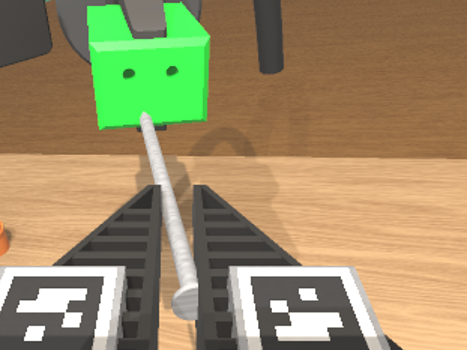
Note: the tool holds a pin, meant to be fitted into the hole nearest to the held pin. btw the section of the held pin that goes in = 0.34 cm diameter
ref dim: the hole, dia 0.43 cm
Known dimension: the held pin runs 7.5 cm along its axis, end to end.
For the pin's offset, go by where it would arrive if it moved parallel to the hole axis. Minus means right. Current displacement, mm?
-1.4 mm

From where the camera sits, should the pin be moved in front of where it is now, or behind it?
in front
